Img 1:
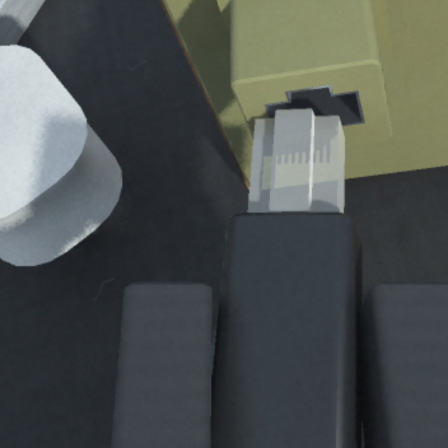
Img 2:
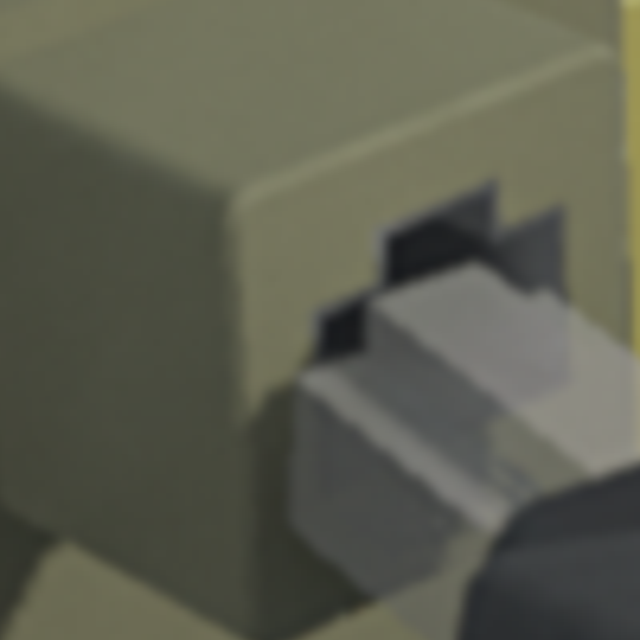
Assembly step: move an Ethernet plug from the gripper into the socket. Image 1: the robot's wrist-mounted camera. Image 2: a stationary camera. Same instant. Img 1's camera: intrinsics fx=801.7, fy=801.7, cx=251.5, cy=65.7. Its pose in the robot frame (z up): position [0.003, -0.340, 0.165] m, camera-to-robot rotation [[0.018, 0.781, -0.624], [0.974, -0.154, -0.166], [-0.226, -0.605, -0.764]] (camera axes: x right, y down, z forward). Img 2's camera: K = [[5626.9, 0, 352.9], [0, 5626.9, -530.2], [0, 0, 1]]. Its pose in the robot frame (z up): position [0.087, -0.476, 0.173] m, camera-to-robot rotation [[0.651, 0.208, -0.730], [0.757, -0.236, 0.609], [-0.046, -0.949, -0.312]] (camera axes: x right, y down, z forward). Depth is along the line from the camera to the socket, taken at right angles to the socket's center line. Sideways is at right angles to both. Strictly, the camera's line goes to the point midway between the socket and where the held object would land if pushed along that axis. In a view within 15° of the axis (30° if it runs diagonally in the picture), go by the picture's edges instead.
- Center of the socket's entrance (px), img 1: [315, 113]
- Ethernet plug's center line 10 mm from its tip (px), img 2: [572, 528]
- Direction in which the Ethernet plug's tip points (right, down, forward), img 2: [-0.56, -0.32, 0.76]
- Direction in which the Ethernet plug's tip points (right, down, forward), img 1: [0.07, -0.85, 0.53]
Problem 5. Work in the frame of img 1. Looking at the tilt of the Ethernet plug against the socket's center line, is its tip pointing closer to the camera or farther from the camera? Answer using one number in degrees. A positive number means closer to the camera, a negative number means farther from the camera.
6.3
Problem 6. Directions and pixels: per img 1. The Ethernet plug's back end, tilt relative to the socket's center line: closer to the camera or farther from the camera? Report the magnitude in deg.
Farther, 6.3°
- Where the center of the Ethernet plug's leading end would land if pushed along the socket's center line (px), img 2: [398, 396]
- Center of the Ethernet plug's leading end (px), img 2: [416, 405]
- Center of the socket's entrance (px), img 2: [443, 348]
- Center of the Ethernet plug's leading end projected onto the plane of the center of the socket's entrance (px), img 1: [300, 120]
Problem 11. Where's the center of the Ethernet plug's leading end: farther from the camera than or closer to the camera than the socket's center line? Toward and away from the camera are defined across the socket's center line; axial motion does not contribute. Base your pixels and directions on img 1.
Farther
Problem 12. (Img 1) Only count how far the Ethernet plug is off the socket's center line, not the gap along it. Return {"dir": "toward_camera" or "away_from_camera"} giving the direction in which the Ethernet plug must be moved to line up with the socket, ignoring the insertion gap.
{"dir": "toward_camera"}
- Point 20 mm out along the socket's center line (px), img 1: [326, 246]
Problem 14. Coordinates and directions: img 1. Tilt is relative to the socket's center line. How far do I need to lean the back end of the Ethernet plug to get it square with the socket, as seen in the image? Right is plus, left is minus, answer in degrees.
5.9°
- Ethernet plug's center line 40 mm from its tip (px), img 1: [285, 438]
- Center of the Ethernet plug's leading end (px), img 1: [300, 127]
